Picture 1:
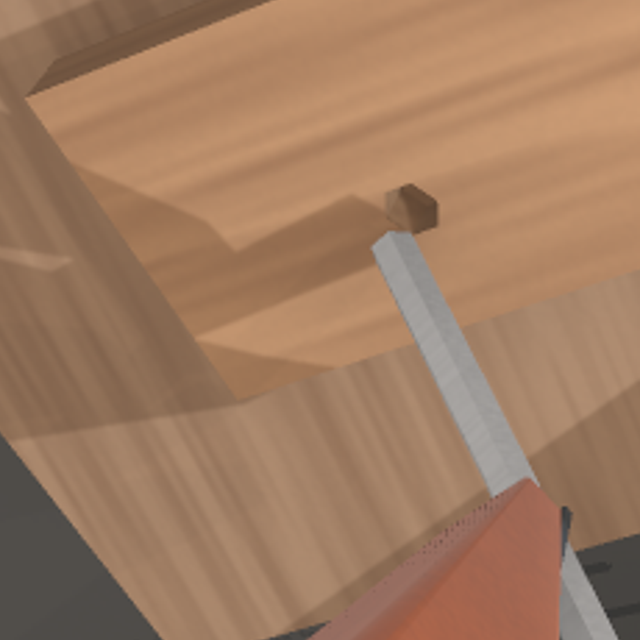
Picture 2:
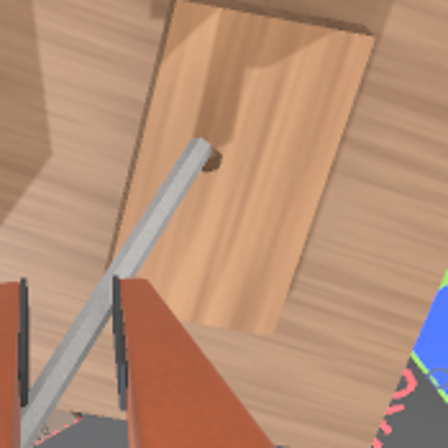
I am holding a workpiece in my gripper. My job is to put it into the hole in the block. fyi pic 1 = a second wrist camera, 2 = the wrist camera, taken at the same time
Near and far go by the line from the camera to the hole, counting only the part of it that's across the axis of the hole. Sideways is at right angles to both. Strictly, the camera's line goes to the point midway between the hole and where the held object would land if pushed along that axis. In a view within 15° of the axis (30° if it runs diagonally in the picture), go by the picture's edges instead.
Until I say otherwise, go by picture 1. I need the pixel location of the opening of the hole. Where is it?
(411, 209)
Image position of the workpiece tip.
(392, 246)
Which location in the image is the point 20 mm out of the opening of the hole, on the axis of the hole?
(332, 366)
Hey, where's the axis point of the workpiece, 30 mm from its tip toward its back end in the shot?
(538, 537)
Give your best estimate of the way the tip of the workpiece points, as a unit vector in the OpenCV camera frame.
[-0.43, -0.72, 0.54]
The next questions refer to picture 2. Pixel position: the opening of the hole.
(208, 159)
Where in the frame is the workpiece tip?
(201, 145)
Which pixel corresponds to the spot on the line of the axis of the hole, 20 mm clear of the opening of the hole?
(227, 224)
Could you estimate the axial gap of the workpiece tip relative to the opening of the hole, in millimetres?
1.0 mm
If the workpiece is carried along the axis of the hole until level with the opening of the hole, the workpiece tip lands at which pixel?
(200, 142)
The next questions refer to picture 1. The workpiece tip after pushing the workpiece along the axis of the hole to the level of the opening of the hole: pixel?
(396, 239)
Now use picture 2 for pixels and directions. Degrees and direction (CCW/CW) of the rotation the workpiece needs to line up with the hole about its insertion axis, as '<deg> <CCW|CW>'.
13 CW
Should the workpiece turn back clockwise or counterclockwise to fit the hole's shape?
clockwise
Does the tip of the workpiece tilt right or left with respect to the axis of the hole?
Right
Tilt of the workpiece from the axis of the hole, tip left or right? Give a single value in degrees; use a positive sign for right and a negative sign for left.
33
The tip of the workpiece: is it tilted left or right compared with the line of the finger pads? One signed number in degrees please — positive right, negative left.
30
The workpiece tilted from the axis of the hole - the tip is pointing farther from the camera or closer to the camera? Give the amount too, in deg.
Closer, 11 degrees
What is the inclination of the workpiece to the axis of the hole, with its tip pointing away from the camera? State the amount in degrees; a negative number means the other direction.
-11
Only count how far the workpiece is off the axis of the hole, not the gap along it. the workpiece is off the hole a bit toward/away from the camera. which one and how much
toward, 2.9 mm
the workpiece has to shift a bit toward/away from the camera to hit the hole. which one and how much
away, 2.9 mm
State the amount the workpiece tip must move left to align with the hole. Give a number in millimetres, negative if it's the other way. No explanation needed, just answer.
-0.4
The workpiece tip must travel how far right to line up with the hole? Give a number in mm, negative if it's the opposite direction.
0.4
